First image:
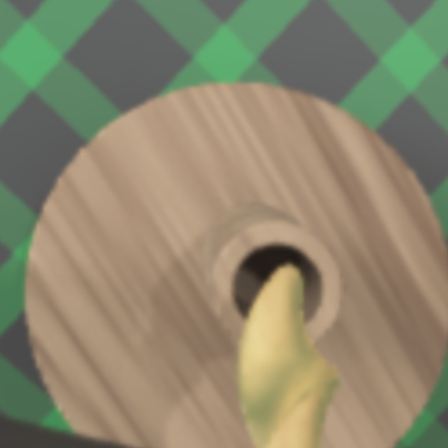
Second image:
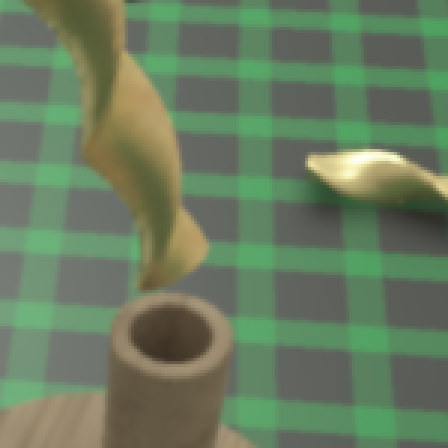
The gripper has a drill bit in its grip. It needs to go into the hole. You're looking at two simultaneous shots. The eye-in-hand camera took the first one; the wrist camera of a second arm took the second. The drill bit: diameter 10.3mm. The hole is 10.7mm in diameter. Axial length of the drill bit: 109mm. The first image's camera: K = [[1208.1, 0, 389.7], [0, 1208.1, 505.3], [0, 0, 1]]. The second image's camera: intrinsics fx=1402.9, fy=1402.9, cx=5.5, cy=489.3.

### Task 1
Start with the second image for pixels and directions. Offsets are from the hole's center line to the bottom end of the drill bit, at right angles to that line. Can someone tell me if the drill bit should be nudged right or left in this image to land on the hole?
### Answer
It should be nudged right.

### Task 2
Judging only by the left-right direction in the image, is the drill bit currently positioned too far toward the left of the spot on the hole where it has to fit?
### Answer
Yes

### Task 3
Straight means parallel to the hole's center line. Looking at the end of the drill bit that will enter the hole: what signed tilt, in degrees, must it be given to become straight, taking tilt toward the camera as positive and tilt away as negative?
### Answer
15°

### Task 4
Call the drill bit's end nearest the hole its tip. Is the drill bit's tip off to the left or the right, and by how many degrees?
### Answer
The right, 16°
